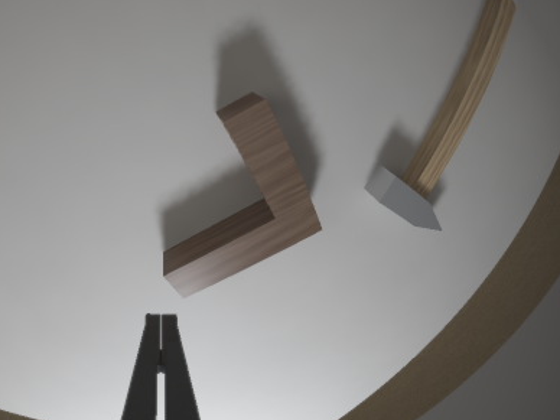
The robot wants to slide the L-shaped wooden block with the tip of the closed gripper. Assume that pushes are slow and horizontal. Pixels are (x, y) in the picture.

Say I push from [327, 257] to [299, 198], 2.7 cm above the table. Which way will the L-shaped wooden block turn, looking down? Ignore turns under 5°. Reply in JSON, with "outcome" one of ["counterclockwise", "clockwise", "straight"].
{"outcome": "counterclockwise"}
